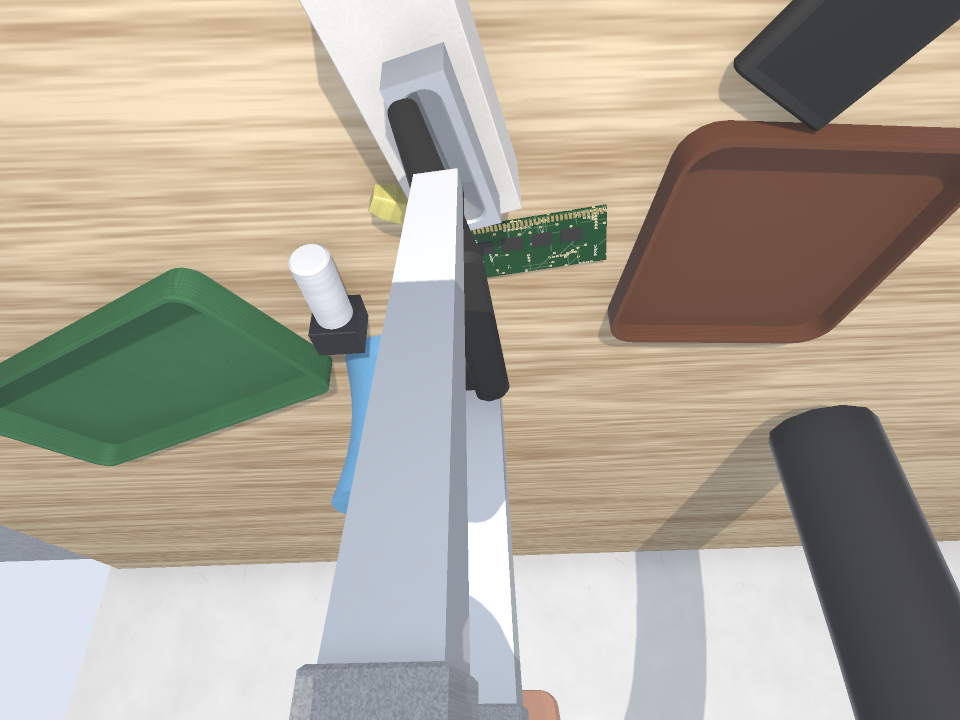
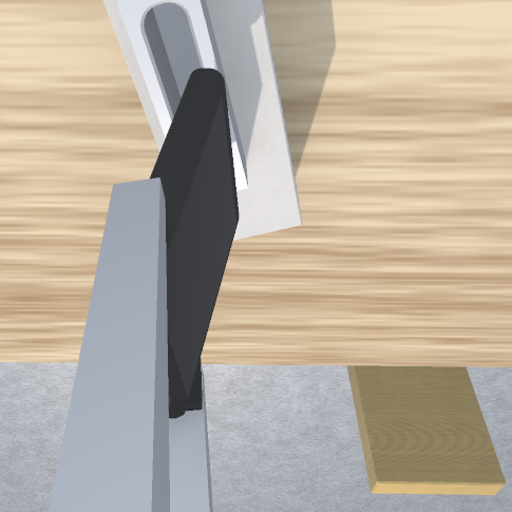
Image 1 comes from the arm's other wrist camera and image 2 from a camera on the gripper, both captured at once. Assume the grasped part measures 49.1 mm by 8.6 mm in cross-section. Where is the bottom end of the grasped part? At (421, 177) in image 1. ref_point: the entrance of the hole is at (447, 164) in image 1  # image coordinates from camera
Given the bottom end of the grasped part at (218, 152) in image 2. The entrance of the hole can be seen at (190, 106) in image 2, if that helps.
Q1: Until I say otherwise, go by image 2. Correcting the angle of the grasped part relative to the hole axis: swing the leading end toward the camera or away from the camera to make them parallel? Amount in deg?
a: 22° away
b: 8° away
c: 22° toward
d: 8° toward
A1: b
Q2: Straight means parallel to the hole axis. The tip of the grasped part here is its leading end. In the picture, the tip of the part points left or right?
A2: right
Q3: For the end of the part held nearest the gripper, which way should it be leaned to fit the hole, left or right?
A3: right
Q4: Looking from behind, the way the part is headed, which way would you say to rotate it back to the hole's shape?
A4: Counterclockwise.
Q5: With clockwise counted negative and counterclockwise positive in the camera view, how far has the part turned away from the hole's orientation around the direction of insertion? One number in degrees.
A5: -9°
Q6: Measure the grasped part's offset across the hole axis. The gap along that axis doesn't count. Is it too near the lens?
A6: No
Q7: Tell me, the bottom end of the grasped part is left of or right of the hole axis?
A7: right
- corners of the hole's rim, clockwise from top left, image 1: (398, 99), (434, 87), (487, 217), (457, 224)
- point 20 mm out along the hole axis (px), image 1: (448, 209)
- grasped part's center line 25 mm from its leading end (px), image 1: (439, 226)
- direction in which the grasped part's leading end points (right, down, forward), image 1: [-0.26, -0.73, 0.63]
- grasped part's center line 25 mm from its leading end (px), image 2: (195, 221)
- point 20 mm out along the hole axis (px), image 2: (189, 147)
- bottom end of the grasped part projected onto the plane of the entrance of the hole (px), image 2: (217, 127)
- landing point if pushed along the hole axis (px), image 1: (422, 149)
